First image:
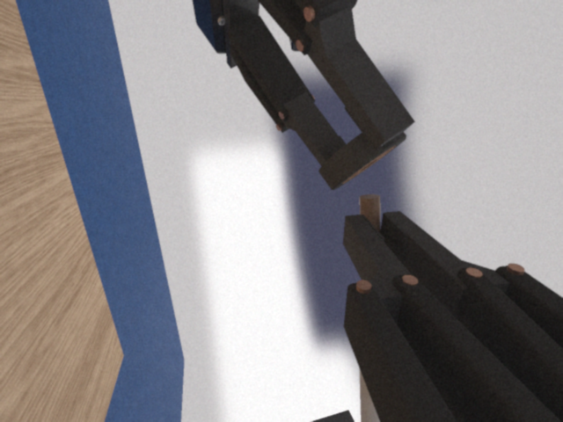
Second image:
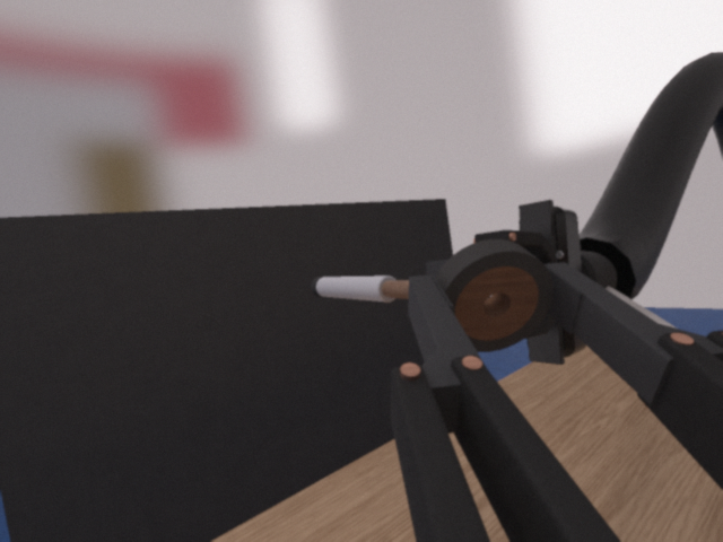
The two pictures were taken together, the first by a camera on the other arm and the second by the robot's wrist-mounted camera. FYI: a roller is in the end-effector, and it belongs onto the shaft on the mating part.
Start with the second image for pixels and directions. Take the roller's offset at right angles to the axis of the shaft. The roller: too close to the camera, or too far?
Too close

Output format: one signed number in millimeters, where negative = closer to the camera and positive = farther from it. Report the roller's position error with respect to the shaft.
-5

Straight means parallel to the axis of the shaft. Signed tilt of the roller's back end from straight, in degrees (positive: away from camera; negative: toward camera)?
-21.1°

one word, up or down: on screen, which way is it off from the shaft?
up

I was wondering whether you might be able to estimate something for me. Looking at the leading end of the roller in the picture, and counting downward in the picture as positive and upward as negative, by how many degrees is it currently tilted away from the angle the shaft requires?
-28.5°

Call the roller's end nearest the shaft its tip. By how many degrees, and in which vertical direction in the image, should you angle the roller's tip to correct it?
28.5° down

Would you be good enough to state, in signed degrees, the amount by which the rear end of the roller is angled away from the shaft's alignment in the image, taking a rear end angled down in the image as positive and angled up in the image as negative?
+28.5°
